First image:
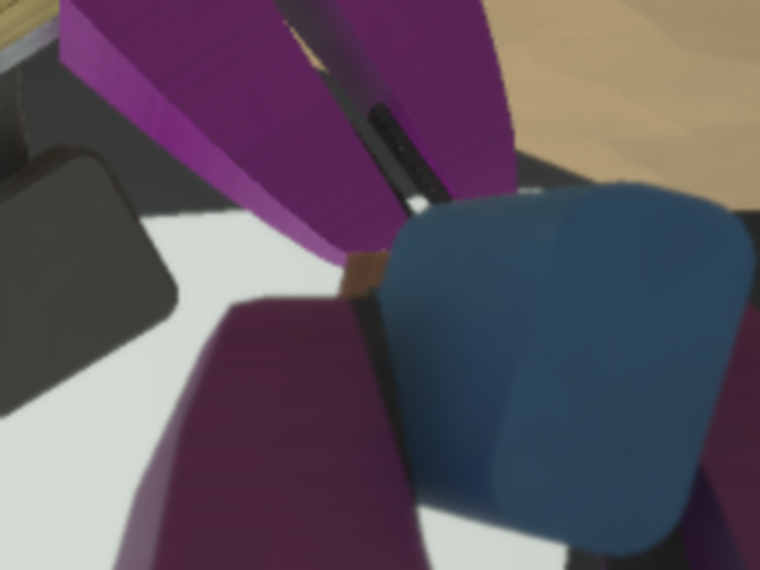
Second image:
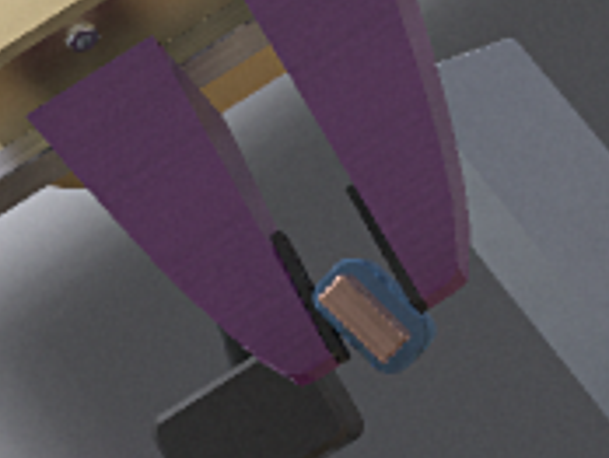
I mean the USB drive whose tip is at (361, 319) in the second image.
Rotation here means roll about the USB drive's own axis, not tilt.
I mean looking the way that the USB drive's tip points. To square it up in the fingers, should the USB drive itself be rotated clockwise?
No

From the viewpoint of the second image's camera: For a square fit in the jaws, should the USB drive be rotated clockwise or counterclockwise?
Clockwise

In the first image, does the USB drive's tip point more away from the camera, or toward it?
Away

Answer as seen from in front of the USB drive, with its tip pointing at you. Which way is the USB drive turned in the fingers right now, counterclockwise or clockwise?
Counterclockwise

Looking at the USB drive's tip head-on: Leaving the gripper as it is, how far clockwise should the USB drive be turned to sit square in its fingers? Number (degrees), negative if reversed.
13
